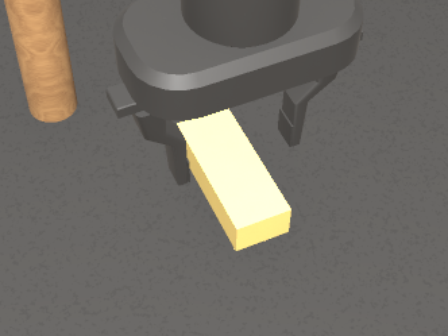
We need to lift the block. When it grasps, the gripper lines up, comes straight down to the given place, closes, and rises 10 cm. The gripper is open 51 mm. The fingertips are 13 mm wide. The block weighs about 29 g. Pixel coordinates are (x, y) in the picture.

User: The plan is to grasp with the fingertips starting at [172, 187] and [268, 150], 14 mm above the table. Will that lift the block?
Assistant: Yes
